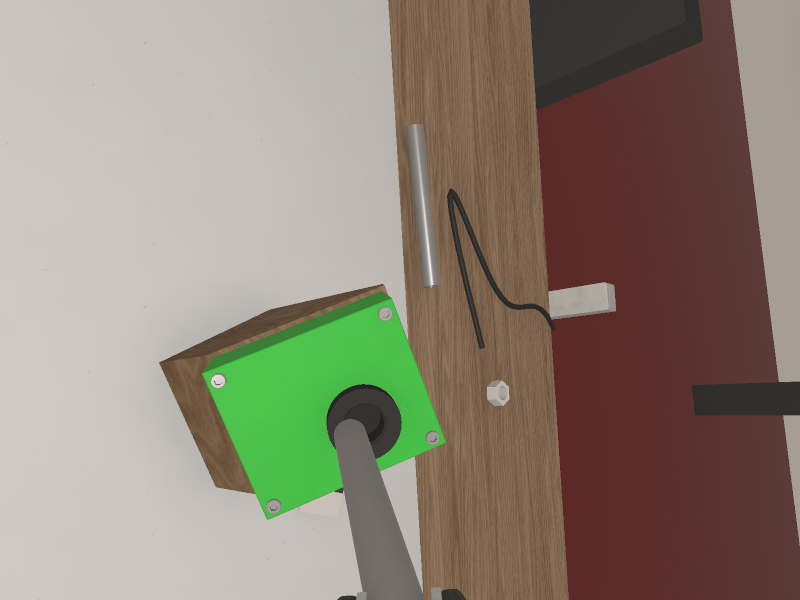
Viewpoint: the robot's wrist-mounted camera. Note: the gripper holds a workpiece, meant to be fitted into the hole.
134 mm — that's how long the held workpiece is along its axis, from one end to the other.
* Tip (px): (349, 434)
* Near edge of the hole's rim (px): (359, 407)
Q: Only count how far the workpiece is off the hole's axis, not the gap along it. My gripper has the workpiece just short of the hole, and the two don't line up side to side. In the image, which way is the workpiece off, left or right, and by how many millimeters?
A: Left, 8 mm
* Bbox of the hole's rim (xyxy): [345, 405, 384, 444]
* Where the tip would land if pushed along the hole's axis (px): (348, 429)
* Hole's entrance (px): (364, 425)
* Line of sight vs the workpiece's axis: 20 degrees
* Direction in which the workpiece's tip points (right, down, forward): [-0.17, -0.11, 0.98]
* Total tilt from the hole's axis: 0 degrees
